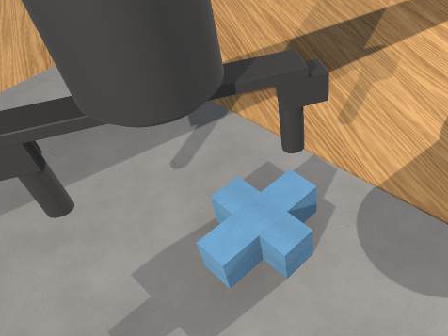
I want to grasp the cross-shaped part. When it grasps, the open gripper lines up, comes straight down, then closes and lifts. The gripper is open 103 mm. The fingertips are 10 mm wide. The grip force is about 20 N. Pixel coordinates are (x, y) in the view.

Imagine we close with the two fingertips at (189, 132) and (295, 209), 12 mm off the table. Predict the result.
A finger hits the cross-shaped part on the way in.
